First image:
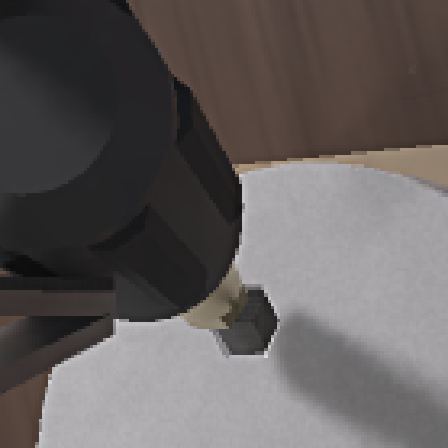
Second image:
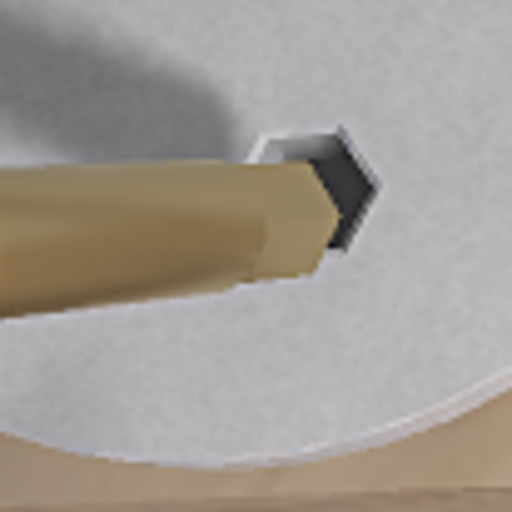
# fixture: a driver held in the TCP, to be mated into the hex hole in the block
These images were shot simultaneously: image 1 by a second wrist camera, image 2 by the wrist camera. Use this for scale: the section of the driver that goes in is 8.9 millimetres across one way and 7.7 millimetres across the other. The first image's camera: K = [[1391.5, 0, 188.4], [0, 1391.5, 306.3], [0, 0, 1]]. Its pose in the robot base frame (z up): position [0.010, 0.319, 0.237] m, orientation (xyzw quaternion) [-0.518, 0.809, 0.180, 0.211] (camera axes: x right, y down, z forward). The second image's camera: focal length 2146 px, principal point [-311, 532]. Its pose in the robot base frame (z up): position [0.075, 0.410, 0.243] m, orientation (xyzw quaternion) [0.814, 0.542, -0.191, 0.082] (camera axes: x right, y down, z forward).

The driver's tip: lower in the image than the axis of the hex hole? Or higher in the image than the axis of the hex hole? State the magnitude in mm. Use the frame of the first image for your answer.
Higher, 3.1 mm
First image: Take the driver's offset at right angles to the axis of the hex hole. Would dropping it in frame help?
Yes
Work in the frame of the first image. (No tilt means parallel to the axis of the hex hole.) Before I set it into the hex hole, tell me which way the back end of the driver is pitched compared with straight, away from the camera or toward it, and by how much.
Toward the camera by 23°
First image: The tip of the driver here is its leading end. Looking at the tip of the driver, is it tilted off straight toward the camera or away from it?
Away
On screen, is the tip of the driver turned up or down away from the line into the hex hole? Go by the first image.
down
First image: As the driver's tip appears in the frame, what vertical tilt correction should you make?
Tip tilted up
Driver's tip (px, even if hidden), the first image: [214, 297]
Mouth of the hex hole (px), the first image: [244, 321]
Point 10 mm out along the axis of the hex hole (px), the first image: [202, 322]
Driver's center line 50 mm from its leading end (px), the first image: [131, 211]
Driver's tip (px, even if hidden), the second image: [285, 220]
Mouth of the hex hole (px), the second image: [303, 192]
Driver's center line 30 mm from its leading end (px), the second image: [22, 241]
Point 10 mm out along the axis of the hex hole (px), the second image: [283, 170]
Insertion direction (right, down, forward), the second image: [0.40, 0.00, 0.92]
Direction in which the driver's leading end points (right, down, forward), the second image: [0.71, -0.14, 0.68]
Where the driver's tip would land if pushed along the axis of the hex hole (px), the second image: [301, 234]
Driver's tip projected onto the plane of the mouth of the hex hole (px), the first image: [245, 297]
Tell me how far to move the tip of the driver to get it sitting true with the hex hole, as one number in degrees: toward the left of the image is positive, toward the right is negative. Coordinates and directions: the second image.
22°
